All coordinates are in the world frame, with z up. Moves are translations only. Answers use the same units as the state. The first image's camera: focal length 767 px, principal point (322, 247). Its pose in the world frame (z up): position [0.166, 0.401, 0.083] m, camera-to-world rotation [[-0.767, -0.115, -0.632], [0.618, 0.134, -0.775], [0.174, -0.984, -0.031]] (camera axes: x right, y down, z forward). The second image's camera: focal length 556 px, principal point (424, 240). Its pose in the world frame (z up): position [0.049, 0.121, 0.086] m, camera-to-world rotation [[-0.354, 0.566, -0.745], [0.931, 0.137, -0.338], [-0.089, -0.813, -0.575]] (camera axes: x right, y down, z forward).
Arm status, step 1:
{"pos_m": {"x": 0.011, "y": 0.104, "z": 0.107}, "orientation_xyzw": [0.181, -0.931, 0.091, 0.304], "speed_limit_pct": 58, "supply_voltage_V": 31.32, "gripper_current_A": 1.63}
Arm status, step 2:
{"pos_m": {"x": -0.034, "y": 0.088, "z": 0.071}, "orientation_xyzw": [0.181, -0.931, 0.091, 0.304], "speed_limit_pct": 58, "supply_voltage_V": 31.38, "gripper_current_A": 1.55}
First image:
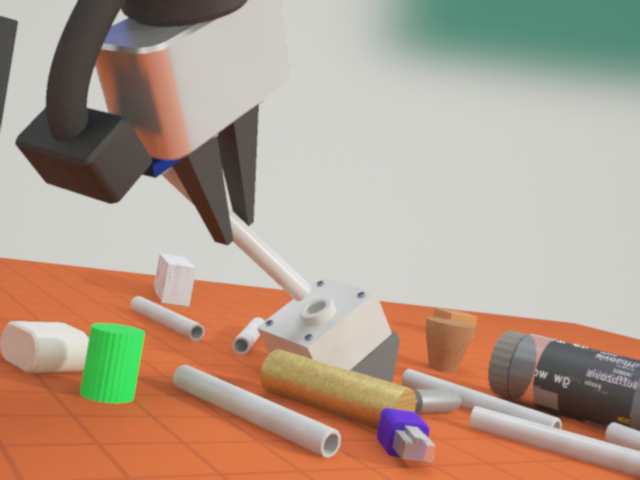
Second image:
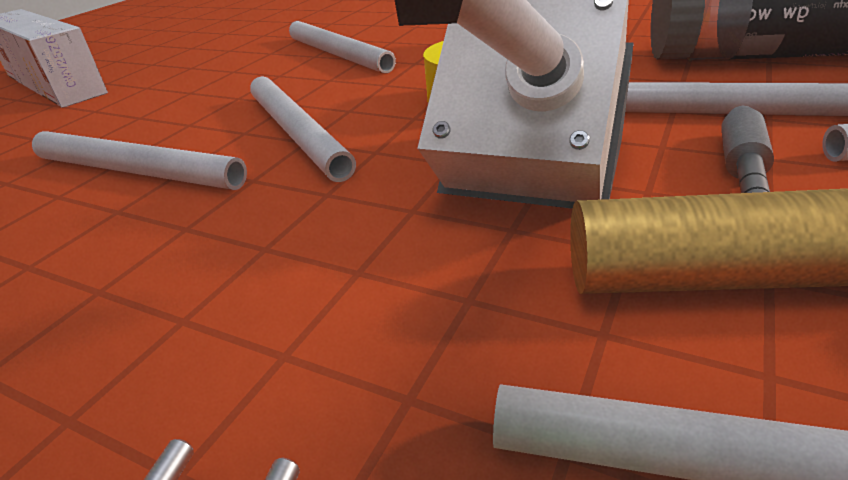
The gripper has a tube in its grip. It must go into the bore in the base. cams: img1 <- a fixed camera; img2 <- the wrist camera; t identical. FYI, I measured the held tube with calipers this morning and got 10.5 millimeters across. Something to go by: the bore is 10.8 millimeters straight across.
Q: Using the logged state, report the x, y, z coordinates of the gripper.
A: {"x": -0.034, "y": 0.088, "z": 0.071}
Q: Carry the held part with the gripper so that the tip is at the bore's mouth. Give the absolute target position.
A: {"x": -0.044, "y": 0.087, "z": 0.065}
